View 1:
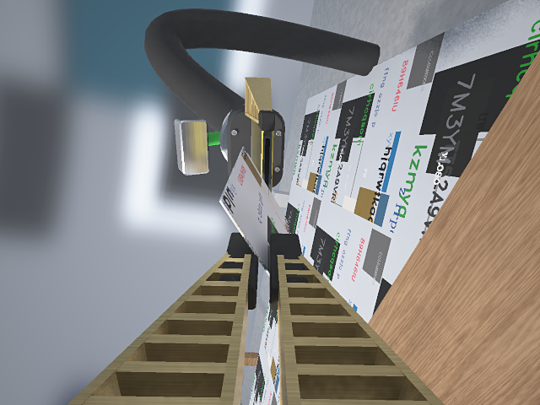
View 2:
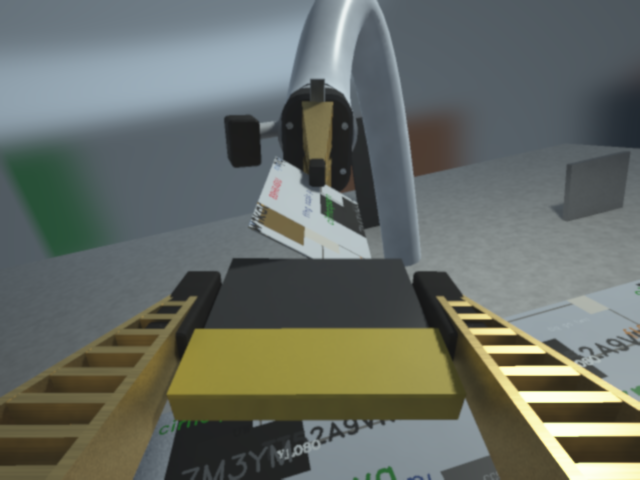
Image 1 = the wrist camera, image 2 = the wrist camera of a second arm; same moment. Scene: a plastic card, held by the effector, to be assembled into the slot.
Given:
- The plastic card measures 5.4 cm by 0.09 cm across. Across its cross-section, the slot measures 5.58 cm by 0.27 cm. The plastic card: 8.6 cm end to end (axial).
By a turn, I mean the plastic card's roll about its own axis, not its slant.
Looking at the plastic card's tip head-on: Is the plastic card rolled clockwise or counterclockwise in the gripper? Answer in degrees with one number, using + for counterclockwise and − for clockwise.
-31
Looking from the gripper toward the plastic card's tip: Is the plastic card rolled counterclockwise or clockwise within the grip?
counterclockwise
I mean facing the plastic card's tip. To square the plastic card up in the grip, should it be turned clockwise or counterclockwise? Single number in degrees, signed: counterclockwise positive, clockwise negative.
31
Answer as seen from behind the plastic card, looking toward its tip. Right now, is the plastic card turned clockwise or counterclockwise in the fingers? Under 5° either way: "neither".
counterclockwise
